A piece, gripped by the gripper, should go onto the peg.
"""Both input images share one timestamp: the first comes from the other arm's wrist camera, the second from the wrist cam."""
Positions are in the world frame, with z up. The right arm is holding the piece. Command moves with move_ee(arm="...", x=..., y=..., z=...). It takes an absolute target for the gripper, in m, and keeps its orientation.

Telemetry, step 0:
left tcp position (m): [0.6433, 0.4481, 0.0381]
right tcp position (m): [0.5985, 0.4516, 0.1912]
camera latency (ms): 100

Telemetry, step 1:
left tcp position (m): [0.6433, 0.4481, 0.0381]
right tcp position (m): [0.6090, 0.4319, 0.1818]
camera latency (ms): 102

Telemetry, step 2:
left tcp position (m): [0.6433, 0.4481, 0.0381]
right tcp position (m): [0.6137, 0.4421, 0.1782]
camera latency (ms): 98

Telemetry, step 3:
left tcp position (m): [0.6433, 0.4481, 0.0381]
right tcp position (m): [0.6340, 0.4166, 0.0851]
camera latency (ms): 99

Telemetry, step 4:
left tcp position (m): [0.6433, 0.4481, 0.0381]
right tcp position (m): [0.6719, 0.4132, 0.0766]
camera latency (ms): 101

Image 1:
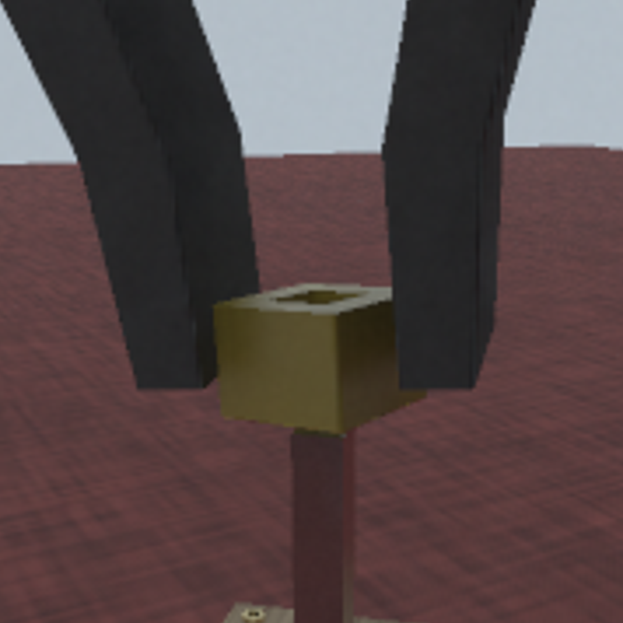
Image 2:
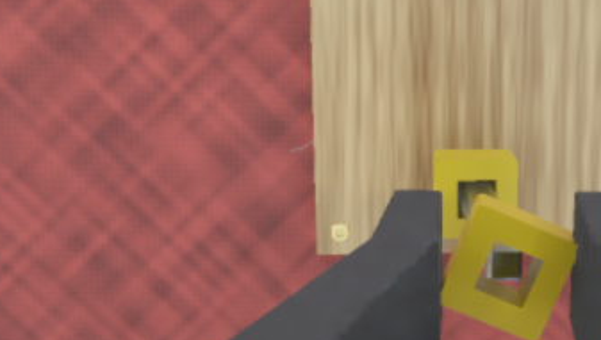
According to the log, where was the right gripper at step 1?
[0.6090, 0.4319, 0.1818]
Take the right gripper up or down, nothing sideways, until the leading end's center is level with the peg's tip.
move_ee(arm="right", x=0.6719, y=0.4132, z=0.0753)
